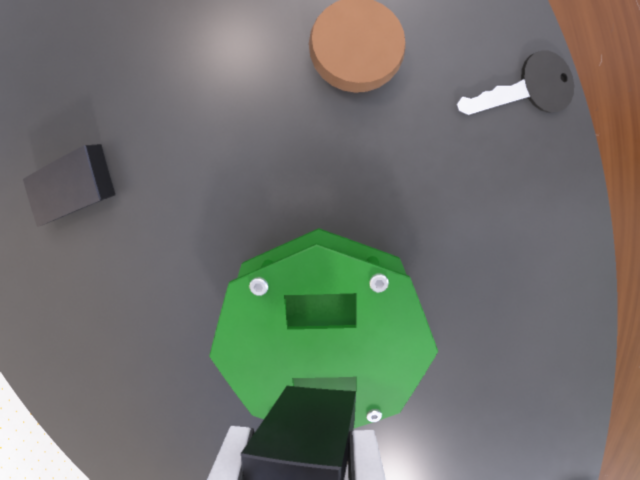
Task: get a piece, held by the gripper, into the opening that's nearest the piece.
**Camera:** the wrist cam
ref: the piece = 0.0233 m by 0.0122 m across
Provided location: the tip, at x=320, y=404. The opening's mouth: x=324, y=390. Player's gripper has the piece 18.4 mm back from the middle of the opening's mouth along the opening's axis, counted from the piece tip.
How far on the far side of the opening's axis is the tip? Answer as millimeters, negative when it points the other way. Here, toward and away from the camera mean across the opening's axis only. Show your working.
Tip at x=320, y=404, opening at x=324, y=390
Gap along the axis ≈ 18.4 mm
Pushed straight in, it lands at x=322, y=371
Its miss has a component of 18.9 px to the near side
Scale that way ≈ 1.97 px/mm
Offset = 18.9 / 1.97 = 9.6 mm
Answer: -9.6
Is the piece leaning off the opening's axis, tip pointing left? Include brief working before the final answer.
Tip at x=320, y=404
30 mm back along its center line: x=301, y=452
If it were straight, that would be at x=317, y=474
The difference has a component of 16.6 px left
At about 3.78 px/mm, that's 16.6 / 3.78 = 4.4 mm
Its rear end leans asin(4.4 / 30) = 8° that way, so its tip points right
Answer: No
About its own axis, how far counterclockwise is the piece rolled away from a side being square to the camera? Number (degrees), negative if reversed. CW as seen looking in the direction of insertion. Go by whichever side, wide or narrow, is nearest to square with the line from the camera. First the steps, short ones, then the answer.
Across its tip, its midline runs from x=288, y=400 to x=354, y=406
Square to the camera, that would run from x=290, y=392 to x=352, y=414
So it's rolled about 17° counterclockwise
Answer: 17
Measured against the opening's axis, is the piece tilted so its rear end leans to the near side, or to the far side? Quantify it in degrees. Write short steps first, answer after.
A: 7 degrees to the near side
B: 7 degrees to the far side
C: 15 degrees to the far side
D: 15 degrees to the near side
If it were straight, the piece would be seen about 43° from end-on
It's seen about 28° from end-on
Its rear end leans 43 - 28 = 15° to the near side, so its tip points to the far side
Answer: D
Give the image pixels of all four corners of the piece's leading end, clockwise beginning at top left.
x=288, y=386, x=354, y=391, x=353, y=420, x=288, y=414
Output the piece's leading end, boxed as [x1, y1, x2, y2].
[288, 386, 354, 420]
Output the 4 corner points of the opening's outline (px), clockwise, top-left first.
x=292, y=377, x=356, y=376, x=356, y=402, x=295, y=403
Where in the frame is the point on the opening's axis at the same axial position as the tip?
x=323, y=423
